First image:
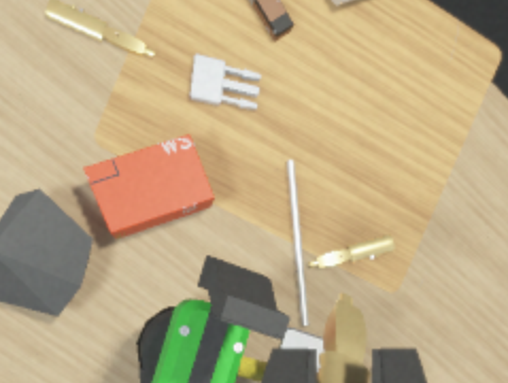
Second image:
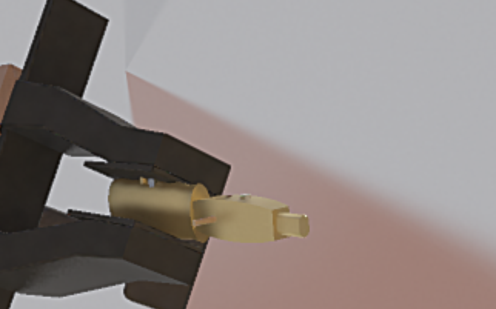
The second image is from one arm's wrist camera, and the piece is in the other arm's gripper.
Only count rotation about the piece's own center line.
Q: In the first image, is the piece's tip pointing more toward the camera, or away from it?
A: away
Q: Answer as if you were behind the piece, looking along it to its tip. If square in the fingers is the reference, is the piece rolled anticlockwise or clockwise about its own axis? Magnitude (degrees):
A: 29.0° clockwise
